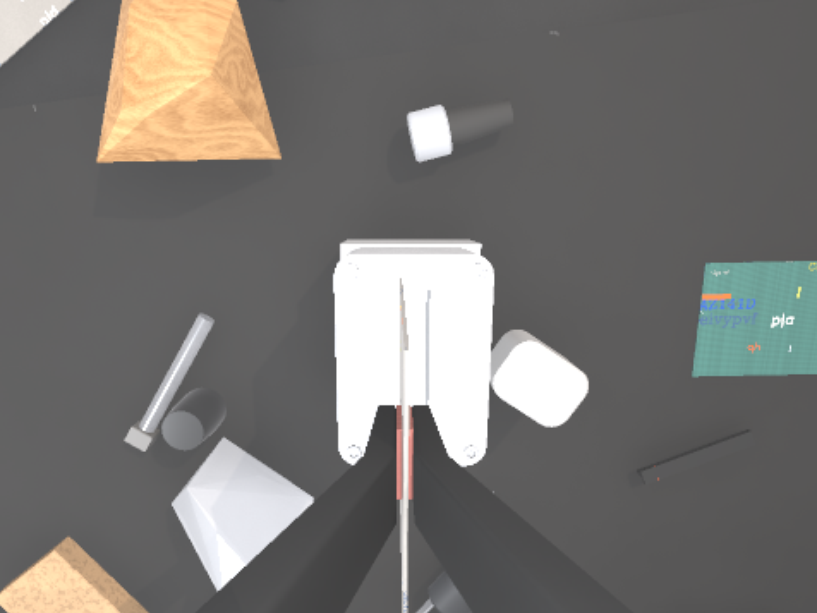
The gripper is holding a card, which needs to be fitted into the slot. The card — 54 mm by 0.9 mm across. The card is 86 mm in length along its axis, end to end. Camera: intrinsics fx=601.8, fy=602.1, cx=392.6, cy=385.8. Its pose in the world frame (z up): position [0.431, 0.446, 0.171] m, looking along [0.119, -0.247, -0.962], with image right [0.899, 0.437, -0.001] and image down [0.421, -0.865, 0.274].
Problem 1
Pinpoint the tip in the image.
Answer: [400, 363]

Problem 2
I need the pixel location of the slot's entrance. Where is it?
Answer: [427, 371]

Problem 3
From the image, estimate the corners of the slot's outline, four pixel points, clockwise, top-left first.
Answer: [426, 293], [430, 293], [427, 445], [423, 445]

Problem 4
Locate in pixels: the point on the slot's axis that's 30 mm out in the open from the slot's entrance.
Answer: [432, 398]

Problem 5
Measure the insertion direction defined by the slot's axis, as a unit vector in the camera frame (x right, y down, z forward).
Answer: [0.00, -0.27, 0.96]

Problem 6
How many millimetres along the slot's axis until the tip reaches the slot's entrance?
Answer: Can't tell exactly from nearly end-on: about 0 to 18 mm. A look from the side would help.

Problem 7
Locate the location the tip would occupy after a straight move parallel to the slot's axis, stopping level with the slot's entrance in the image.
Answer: [400, 355]

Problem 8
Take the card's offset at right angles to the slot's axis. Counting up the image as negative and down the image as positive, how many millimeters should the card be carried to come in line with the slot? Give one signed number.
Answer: +5.7 mm

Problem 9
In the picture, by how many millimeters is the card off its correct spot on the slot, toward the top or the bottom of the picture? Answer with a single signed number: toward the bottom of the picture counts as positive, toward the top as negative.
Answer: -5.7 mm

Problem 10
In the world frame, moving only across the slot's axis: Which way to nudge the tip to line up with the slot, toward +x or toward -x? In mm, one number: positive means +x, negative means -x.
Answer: +10.7

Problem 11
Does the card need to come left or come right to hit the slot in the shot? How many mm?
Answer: Right, 9.1 mm

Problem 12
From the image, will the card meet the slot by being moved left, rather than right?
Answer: No

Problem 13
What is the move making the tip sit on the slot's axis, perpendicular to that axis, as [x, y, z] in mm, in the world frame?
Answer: [10.7, -1.1, 0.0]

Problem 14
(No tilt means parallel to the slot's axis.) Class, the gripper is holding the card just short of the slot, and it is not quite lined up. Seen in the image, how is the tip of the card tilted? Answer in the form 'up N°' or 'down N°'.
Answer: up 2°

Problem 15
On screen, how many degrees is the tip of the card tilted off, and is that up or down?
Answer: 2°, up

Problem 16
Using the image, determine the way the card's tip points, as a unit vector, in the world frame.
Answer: [-0.02, 0.04, -1.00]

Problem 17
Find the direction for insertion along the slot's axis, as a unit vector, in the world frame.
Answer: [0.00, 0.00, -1.00]

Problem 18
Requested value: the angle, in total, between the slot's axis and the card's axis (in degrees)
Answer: 2
